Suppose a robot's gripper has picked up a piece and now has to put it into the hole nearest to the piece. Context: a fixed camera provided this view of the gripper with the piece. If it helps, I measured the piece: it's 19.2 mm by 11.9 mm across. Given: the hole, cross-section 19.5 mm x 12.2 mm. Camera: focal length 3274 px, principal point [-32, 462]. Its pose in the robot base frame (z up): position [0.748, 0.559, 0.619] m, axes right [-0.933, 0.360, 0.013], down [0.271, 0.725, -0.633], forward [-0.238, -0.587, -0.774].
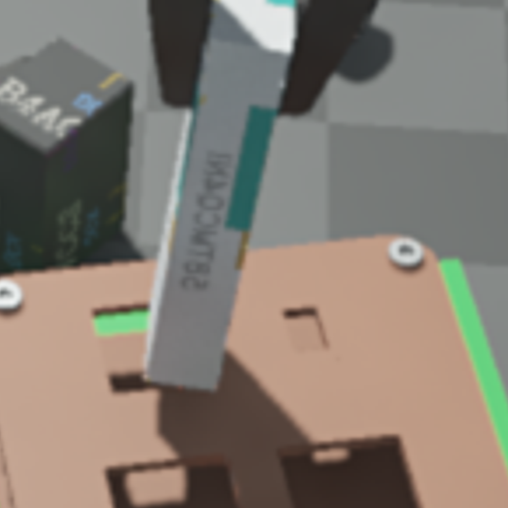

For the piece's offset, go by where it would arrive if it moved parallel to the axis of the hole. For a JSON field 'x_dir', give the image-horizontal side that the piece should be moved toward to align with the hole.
left
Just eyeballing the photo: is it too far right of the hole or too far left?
It's too far right.
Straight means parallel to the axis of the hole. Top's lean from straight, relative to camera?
3° away from the camera.
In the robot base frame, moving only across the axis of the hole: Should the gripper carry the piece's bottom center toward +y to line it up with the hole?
No
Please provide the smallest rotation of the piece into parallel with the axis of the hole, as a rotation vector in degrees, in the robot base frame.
[-1, 5, 0]
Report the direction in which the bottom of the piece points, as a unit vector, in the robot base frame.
[0.09, 0.01, -1.00]
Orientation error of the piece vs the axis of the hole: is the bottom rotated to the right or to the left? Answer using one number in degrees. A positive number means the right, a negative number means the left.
-4
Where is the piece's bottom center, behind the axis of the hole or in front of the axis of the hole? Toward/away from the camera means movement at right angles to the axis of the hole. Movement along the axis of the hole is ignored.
In front
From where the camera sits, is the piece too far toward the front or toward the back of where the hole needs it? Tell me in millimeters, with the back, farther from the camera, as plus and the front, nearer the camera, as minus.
-5 mm
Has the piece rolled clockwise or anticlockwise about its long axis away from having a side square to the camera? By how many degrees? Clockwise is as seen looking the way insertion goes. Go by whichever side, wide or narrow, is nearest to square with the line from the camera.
Anticlockwise, 5 deg
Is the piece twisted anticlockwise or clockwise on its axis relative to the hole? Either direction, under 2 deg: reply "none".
Clockwise
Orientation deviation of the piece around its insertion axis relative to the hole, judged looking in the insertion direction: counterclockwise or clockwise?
clockwise
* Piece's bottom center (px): [183, 343]
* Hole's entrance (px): [137, 347]
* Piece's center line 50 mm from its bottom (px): [229, 118]
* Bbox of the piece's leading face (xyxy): [143, 297, 222, 390]
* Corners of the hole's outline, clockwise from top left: [90, 308], [161, 300], [184, 387], [111, 395]
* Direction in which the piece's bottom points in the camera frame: [-0.09, 0.66, 0.74]
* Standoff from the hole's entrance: 7 mm
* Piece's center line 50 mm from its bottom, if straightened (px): [204, 127]
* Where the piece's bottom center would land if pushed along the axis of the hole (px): [180, 372]
